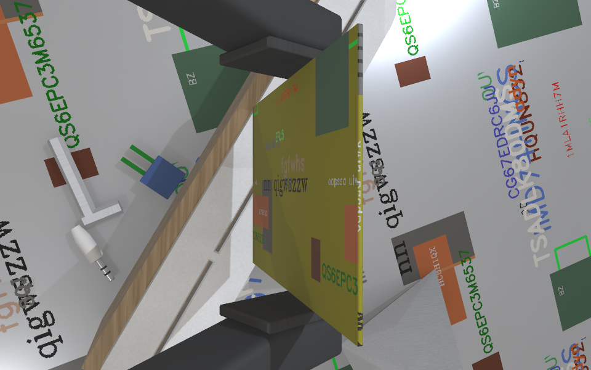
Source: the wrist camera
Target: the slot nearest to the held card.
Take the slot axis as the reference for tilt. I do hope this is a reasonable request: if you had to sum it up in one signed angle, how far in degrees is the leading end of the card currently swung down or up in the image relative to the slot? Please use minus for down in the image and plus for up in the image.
-2°
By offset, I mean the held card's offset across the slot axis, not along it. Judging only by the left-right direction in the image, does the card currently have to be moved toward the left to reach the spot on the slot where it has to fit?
No
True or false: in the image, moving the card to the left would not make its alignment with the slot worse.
False
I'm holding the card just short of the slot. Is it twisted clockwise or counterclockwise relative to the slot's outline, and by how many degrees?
Counterclockwise, 30 degrees.
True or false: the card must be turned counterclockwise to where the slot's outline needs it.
False
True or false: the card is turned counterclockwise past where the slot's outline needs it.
True
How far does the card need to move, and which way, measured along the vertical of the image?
1.2 mm toward the bottom
